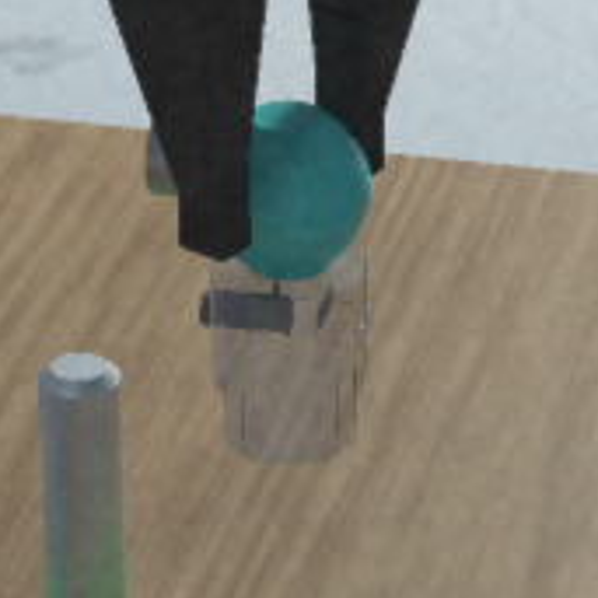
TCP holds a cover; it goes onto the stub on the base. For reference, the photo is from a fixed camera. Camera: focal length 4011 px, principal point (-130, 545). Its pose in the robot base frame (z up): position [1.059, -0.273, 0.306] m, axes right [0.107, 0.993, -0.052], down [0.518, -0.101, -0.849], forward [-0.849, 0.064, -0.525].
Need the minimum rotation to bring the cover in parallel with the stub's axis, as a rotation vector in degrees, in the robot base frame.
[0, 2, 0]
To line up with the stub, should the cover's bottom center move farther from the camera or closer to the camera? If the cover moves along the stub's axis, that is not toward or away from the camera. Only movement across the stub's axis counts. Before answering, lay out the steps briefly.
Bottom at (290, 434), stub at (79, 366)
Gap along the axis ≈ 1.3 mm
Pushed straight on, it lands at (290, 444)
Its miss has a component of 81.4 px closer to the camera
Scale that way ≈ 3.93 px/mm
Offset = 81.4 / 3.93 = 20.7 mm
Answer: farther
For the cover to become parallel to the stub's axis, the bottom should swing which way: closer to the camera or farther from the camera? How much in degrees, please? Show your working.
If it were straight, the cover would be seen about 60° from end-on
It's seen about 62° from end-on
Its upper end leans 62 - 60 = 2° farther from the camera, so its bottom points closer to the camera
Answer: farther, 2°
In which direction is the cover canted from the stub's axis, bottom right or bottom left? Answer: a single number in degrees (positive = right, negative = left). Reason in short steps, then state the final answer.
Bottom at (290, 434)
30 mm back along its center line: (287, 214)
If it were straight, that would be at (291, 219)
The difference has a component of 3.3 px left
At about 8.36 px/mm, that's 3.3 / 8.36 = 0.4 mm
Its upper end leans asin(0.4 / 30) = 1° that way, so its bottom points right
Answer: 1
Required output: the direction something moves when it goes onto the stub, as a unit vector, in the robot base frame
[0.00, 0.00, -1.00]
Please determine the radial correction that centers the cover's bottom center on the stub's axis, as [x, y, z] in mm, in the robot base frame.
[-24.8, -22.8, 0.0]
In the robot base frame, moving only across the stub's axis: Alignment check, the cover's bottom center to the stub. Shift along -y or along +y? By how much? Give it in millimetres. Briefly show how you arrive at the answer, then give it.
Move right ≈ -26.6 mm, along [0.17, 0.99, 0.00]
Move farther from the camera ≈ 20.7 mm, along [-0.99, 0.17, 0.00]
y: -26.6 × 0.99 + 20.7 × 0.17 = -22.8 mm
Answer: -y, 22.8 mm
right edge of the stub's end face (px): (107, 365)
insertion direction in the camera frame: [0.05, 0.85, 0.53]
